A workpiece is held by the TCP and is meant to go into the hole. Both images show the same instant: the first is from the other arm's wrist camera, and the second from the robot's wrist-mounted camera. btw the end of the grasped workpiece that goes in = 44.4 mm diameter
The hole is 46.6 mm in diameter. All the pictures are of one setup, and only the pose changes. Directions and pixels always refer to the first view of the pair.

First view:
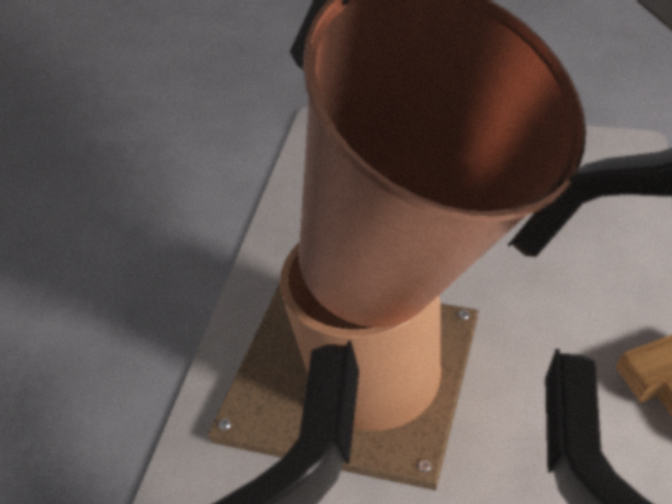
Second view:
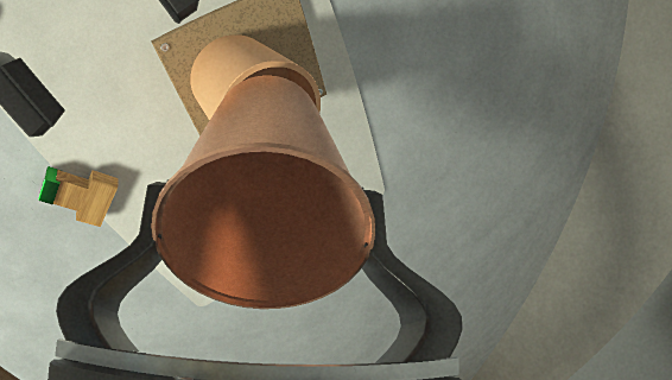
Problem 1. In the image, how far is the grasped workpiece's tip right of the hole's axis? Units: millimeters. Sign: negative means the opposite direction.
4
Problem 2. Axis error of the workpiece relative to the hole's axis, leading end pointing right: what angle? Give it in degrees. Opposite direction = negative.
-18
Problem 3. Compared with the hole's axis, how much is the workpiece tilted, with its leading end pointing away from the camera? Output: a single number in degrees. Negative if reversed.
15
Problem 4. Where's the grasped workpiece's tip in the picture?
(370, 262)

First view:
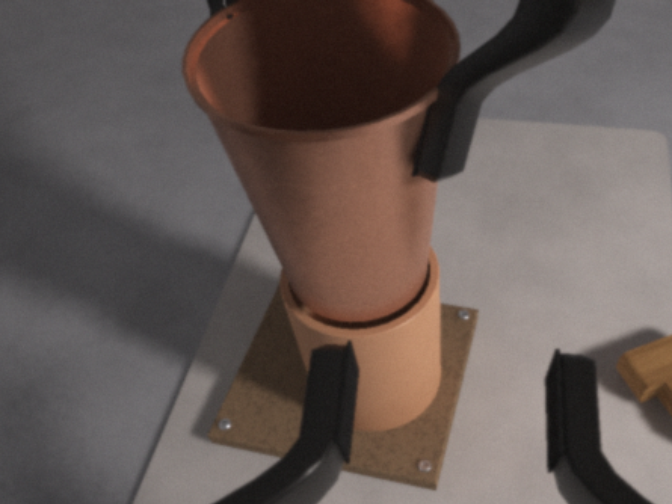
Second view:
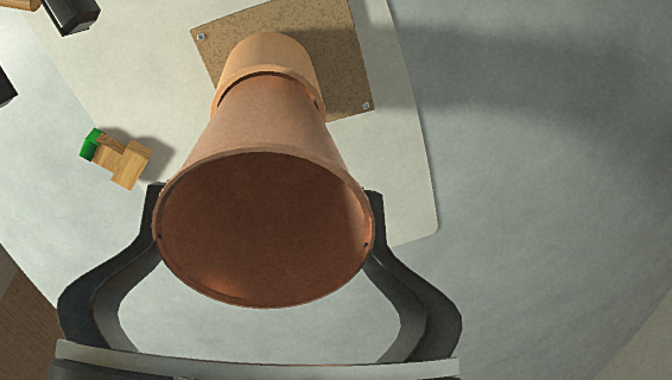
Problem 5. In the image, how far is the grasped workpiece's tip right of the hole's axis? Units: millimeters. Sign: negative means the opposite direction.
0
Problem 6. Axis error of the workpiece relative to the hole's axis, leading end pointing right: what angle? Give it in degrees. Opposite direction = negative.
0
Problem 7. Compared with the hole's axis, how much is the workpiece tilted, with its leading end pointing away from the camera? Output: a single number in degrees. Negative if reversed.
0
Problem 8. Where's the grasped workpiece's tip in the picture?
(358, 267)

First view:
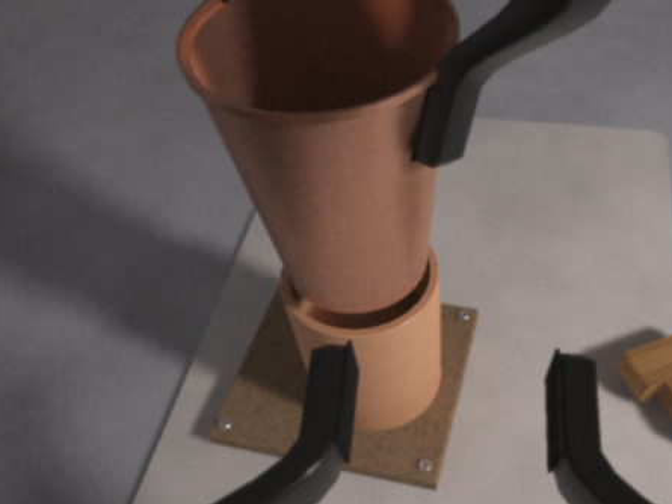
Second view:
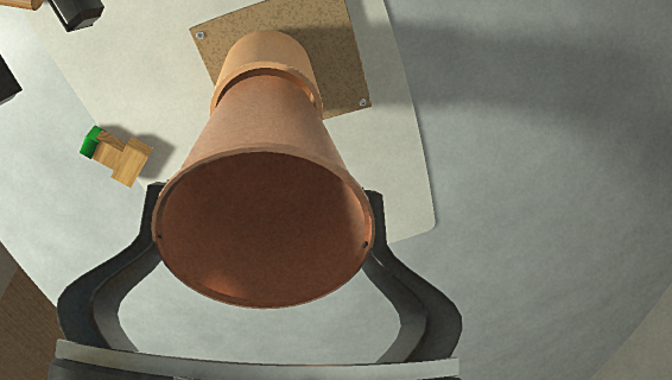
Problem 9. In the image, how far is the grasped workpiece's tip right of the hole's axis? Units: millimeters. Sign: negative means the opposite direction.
0
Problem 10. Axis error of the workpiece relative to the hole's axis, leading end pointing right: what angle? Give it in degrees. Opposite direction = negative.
0
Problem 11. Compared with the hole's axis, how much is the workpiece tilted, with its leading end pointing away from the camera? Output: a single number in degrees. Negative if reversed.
0
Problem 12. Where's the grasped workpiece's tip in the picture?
(357, 258)

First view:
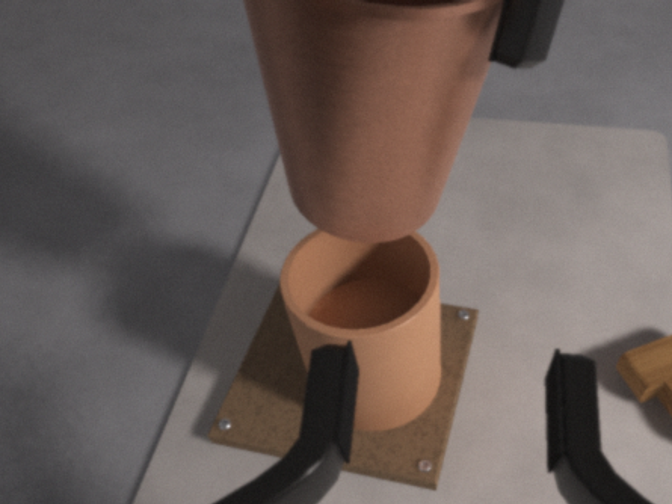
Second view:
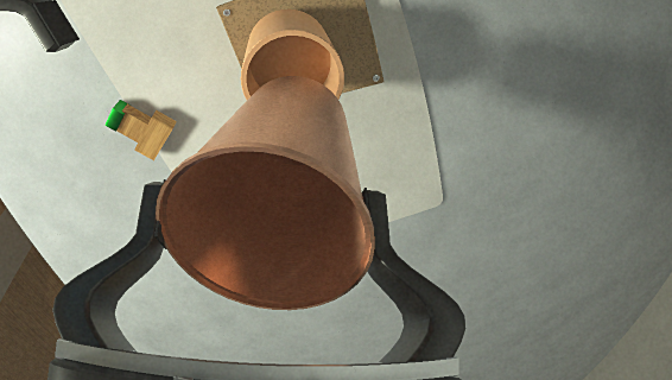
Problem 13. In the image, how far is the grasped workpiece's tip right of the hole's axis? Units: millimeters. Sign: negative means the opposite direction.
6
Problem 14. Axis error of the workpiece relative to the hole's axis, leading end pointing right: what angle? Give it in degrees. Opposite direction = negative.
-8
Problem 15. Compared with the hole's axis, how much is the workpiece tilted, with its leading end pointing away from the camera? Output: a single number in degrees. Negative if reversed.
6
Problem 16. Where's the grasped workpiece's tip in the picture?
(365, 183)
